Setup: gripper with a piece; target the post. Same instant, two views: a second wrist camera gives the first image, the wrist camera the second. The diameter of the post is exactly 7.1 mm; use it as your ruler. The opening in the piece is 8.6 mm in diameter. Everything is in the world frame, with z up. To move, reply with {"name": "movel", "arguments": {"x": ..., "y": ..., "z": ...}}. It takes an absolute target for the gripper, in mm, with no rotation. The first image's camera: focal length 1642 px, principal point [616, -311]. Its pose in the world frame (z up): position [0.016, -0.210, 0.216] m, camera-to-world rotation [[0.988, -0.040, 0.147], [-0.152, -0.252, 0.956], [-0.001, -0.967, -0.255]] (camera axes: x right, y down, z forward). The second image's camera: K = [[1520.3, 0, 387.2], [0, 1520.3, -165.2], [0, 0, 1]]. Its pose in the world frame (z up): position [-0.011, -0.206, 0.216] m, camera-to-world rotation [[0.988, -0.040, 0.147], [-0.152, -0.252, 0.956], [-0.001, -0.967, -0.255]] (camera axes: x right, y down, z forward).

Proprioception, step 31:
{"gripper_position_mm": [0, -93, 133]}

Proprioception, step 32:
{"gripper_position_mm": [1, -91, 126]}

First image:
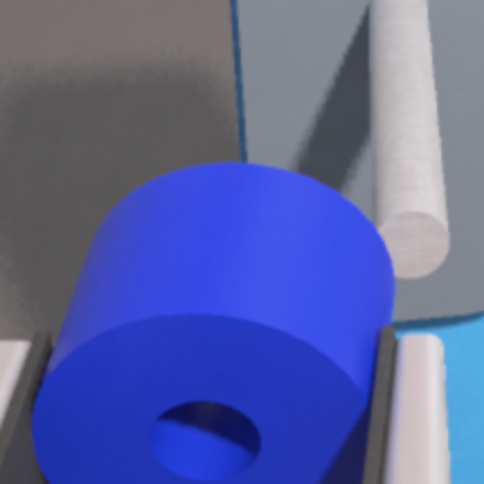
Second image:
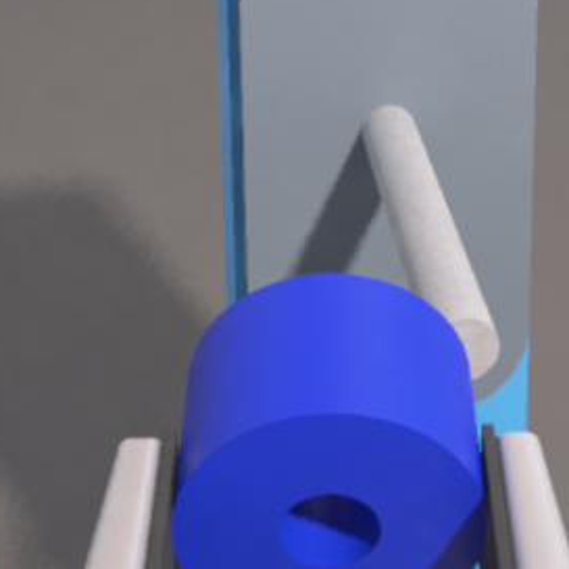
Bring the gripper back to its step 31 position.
{"name": "movel", "arguments": {"x": 0, "y": -93, "z": 133}}

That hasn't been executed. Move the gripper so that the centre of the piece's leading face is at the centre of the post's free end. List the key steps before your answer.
Now at [1, -91, 126]
Move by [15, 8, -3]
x: 1 + 15 = 16
y: -91 + 8 = -83
z: 126 - 3 = 123
Final answer: {"name": "movel", "arguments": {"x": 16, "y": -83, "z": 123}}

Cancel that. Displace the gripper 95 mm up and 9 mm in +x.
{"name": "movel", "arguments": {"x": 10, "y": -91, "z": 221}}
